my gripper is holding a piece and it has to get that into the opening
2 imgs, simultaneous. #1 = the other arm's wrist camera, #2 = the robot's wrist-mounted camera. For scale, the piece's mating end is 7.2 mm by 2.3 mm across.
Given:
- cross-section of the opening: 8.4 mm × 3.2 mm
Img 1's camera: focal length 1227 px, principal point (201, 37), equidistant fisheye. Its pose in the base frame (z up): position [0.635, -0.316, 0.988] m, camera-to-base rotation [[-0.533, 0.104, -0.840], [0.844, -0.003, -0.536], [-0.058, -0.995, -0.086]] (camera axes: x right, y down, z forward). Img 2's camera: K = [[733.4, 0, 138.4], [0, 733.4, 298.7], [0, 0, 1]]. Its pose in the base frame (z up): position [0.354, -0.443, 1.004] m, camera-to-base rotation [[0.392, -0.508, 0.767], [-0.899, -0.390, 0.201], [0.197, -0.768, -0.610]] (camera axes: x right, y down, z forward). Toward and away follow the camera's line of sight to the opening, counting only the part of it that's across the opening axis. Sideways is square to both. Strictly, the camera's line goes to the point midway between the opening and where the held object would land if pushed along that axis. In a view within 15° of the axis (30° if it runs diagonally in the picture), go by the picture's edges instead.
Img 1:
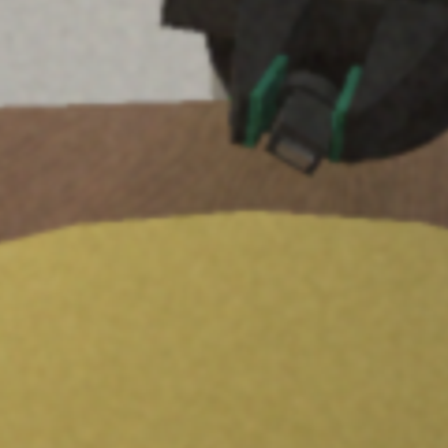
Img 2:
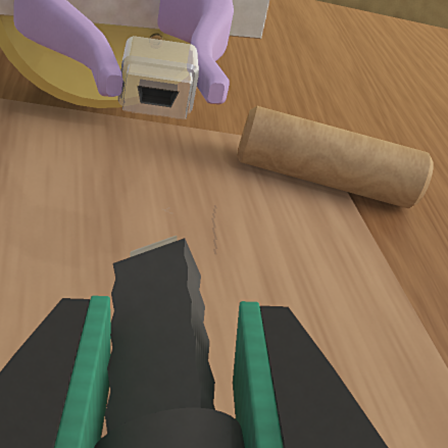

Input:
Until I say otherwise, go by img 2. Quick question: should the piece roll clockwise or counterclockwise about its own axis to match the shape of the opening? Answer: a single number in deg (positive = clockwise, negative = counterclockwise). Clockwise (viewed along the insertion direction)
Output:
30
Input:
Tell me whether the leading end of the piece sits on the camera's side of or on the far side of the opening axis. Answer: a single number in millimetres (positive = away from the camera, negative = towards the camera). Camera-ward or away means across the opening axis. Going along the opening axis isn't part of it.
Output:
0
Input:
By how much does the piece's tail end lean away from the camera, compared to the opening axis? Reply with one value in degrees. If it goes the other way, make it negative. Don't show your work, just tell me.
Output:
0
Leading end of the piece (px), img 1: (293, 157)
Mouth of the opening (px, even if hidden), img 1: (240, 277)
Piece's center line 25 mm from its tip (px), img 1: (304, 126)
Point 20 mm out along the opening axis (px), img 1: (263, 231)
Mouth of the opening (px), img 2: (157, 96)
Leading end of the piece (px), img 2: (156, 249)
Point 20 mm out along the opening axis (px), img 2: (154, 131)
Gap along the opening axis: 65 mm
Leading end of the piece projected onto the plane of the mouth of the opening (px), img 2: (163, 98)
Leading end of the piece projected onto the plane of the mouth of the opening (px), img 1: (230, 277)
